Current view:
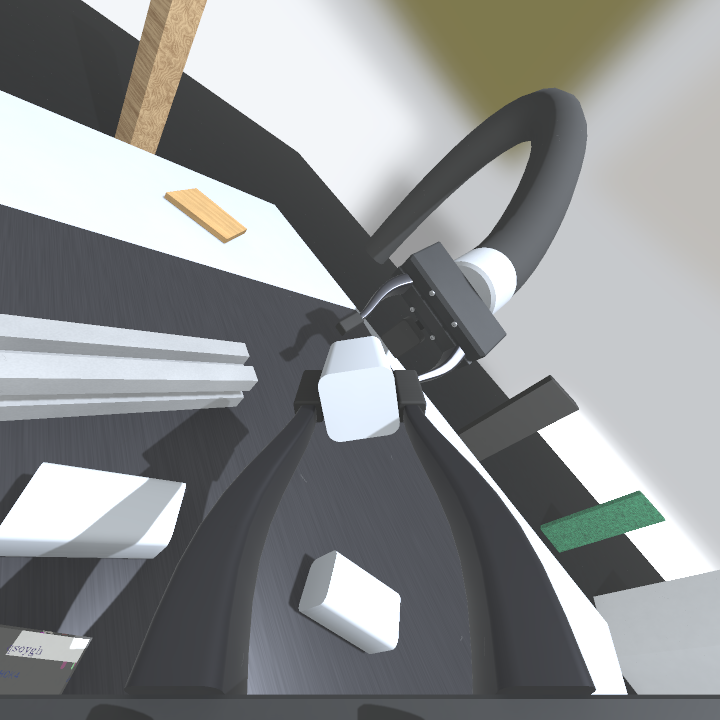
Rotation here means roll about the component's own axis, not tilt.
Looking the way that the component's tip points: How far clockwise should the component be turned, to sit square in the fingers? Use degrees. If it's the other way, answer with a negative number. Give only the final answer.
9
